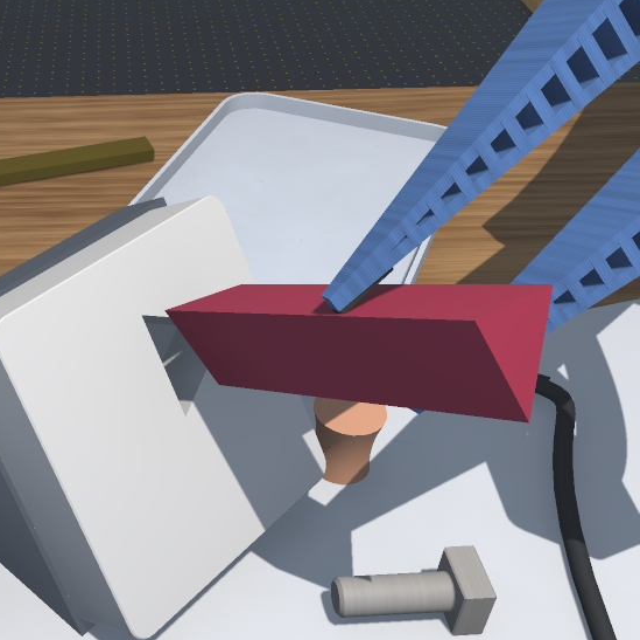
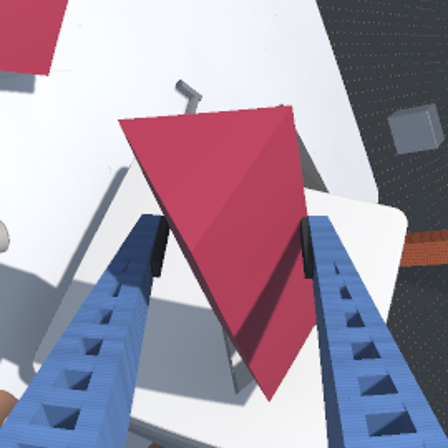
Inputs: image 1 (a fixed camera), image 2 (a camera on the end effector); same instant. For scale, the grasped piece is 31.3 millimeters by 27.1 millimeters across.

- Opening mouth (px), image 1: [185, 351]
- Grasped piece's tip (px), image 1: [208, 326]
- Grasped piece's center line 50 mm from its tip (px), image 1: [345, 333]
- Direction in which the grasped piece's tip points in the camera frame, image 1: [-0.58, -0.04, 0.81]
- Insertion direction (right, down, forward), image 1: [-0.57, 0.05, 0.82]
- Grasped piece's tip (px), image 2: [269, 344]
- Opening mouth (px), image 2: [256, 337]
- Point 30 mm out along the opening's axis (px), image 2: [249, 305]
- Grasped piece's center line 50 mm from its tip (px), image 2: [242, 274]
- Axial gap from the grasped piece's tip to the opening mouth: 9.7 mm
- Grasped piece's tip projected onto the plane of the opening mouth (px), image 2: [270, 353]
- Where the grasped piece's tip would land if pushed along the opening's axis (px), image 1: [187, 328]
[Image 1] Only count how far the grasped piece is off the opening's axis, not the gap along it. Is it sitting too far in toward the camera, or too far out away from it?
Too far out away from it
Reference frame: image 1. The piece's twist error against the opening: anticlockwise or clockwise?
The twist error is anticlockwise.
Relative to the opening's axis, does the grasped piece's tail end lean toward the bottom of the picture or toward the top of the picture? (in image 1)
Down
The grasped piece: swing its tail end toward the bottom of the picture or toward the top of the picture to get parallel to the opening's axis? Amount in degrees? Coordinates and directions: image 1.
Up, 5 deg
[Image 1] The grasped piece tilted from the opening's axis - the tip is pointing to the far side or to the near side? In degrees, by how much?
Near side, 1 deg
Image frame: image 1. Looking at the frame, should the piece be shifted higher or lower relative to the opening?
Lower
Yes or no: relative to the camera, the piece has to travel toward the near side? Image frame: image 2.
No
